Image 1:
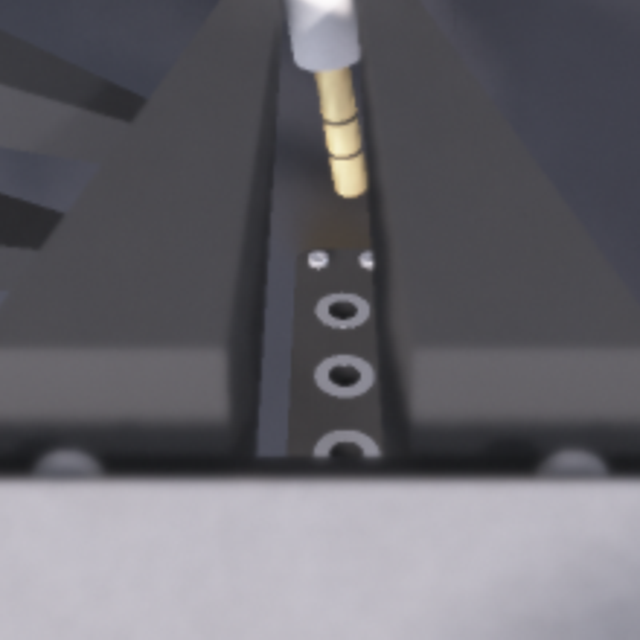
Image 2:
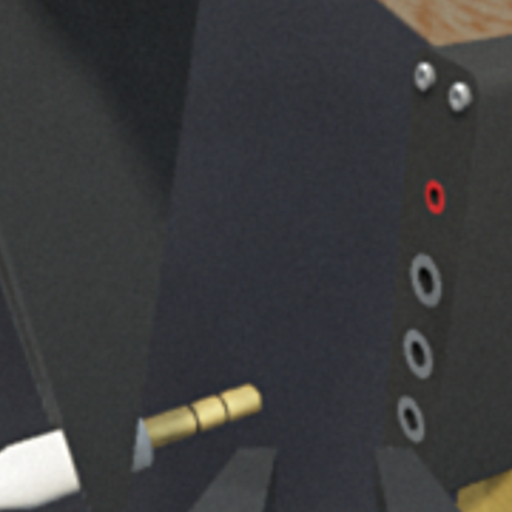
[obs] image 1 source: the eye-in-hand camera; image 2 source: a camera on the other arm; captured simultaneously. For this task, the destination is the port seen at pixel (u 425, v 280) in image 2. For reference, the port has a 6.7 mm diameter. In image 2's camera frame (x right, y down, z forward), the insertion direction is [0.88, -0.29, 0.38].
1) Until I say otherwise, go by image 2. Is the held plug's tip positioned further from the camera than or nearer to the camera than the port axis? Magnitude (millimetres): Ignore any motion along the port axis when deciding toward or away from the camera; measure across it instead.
13 mm further

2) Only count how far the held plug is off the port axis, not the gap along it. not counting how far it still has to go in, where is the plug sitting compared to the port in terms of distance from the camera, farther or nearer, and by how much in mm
farther, 13 mm

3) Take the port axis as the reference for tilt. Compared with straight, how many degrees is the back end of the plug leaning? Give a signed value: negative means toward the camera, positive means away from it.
-10°
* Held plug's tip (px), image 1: (352, 189)
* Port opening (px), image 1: (346, 455)
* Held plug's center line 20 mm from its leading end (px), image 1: (337, 100)
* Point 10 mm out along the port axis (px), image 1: (346, 410)
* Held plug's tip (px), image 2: (255, 397)
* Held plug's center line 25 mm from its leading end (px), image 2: (158, 430)
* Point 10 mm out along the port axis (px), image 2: (389, 290)
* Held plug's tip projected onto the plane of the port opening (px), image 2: (415, 349)
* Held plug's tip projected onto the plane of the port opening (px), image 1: (350, 378)

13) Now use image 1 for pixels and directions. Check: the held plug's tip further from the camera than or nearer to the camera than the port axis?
Further

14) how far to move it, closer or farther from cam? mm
closer, 20 mm
